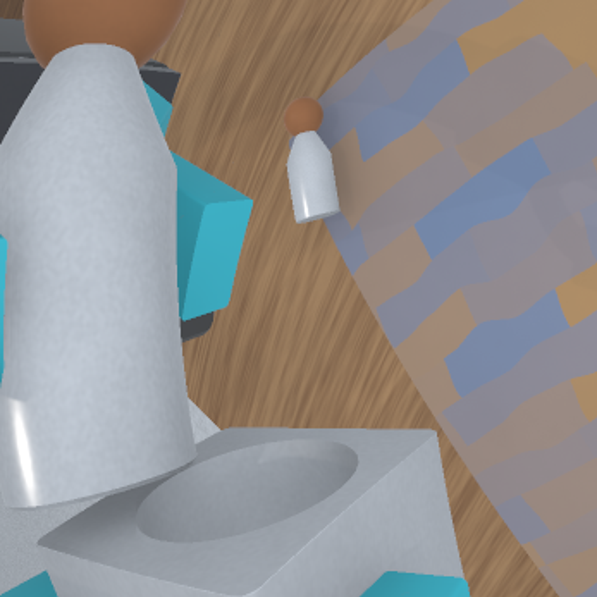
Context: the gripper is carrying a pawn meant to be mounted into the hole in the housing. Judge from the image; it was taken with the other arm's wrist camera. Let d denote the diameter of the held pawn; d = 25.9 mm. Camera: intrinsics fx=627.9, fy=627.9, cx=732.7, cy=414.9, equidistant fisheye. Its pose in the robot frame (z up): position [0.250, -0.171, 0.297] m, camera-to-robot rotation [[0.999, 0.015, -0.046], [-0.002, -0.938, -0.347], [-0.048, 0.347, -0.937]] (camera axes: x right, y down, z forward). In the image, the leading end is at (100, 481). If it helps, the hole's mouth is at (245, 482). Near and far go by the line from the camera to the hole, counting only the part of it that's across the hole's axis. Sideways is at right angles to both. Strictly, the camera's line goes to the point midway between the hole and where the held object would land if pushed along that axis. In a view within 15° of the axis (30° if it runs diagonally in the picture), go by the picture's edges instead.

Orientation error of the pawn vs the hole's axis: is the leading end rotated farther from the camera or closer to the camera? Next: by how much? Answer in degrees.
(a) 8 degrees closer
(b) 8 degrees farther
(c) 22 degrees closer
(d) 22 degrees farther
a

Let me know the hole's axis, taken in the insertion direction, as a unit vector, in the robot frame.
[0.00, -1.00, 0.04]

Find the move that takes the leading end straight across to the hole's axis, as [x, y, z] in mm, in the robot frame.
[18.1, -0.3, -8.4]

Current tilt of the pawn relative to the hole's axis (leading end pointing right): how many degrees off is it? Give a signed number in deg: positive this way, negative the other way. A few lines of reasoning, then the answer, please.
Leading end at (100, 481)
50 mm back along its center line: (95, 46)
If it were straight, that would be at (62, 26)
The difference has a component of 31.9 px right
At about 7.71 px/mm, that's 31.9 / 7.71 = 4.1 mm
Its tail end leans asin(4.1 / 50) = 5° that way, so its leading end points left
=> -5

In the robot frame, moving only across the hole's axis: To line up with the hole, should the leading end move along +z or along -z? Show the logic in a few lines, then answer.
Move right ≈ 16.9 mm, along [0.54, -0.03, -0.84]
Move farther from the camera ≈ -10.6 mm, along [-0.84, -0.02, -0.54]
z: 16.9 × -0.84 + -10.6 × -0.54 = -8.5 mm
=> -z
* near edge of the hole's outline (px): (274, 523)
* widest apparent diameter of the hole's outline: 231 px
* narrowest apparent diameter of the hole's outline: 82 px
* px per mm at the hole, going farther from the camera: 3.1
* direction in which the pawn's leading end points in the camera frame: [0.06, 0.98, 0.17]
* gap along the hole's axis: 2.3 mm
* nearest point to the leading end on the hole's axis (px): (239, 462)
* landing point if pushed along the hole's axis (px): (106, 500)
